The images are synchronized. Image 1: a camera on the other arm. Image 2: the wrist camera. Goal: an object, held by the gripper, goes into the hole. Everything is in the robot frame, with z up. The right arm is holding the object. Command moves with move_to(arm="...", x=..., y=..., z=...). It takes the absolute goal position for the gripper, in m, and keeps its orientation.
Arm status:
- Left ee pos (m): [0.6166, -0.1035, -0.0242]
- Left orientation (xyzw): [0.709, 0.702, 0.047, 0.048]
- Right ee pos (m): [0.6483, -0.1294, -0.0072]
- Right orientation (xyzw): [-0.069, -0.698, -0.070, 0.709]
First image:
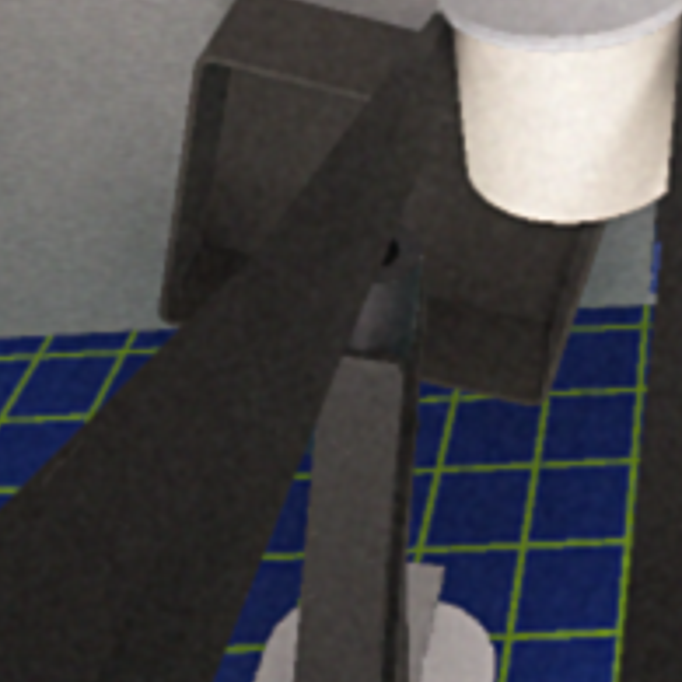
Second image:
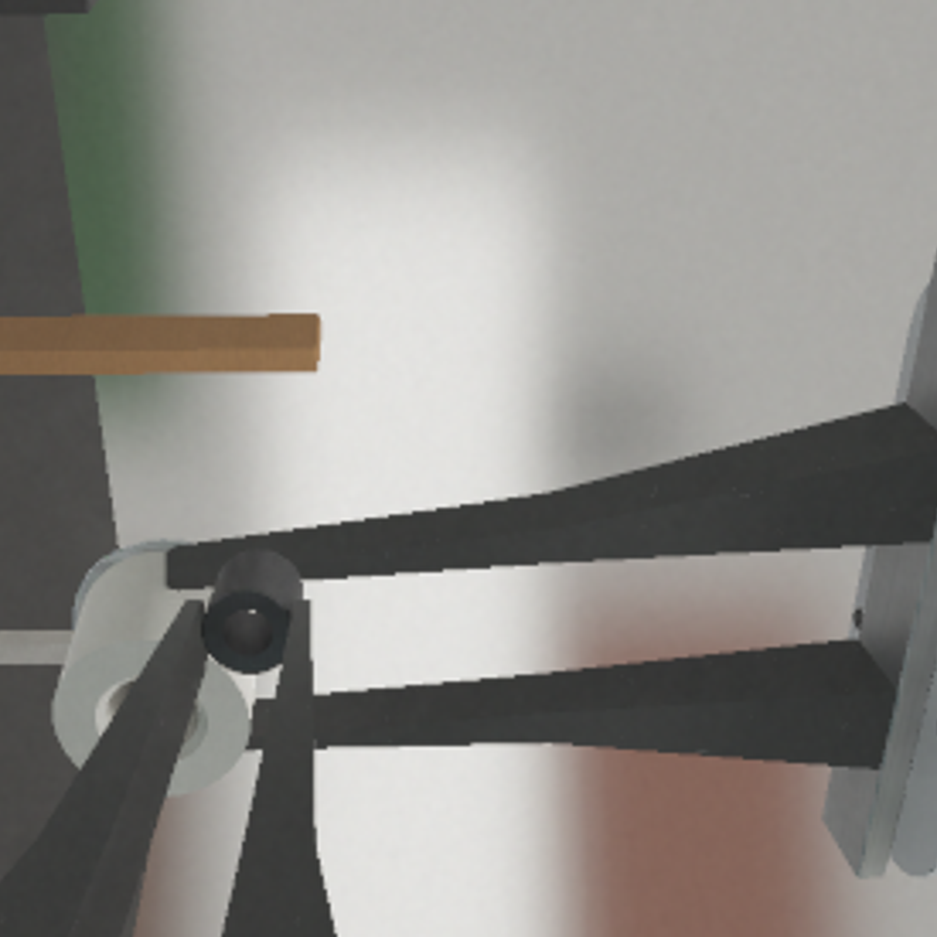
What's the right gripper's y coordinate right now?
-0.1294
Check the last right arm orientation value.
[-0.069, -0.698, -0.070, 0.709]
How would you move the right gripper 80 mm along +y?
move_to(arm="right", x=0.6483, y=-0.0494, z=-0.0072)
